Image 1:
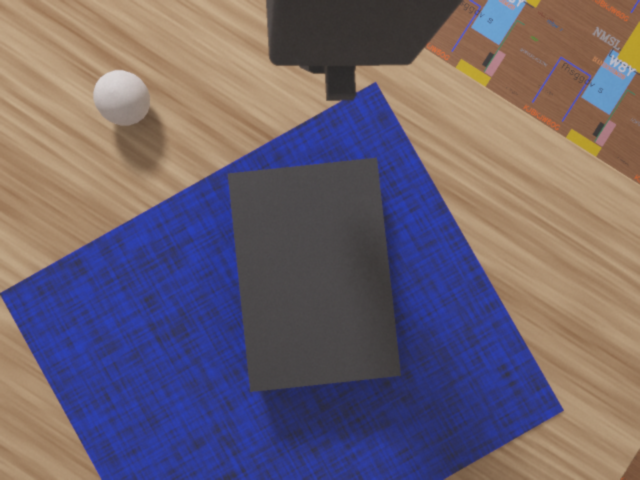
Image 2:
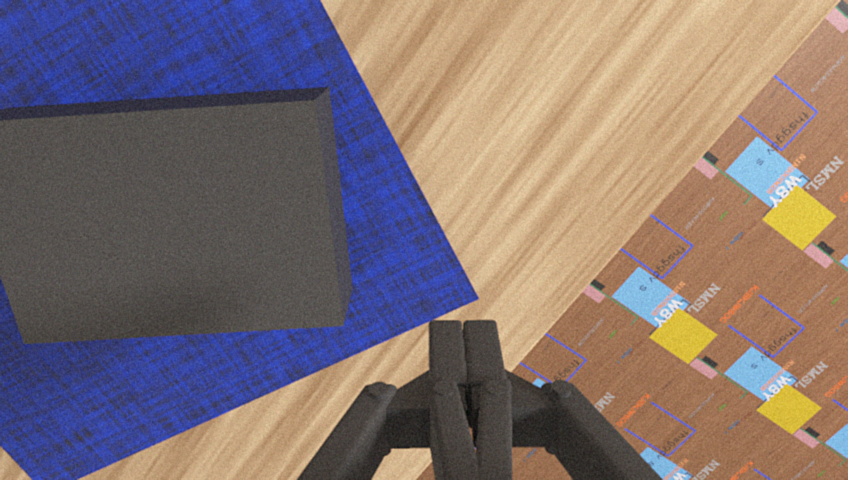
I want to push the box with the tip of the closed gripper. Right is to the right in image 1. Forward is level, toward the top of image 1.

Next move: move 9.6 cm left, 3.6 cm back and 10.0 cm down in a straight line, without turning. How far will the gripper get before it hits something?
All the way
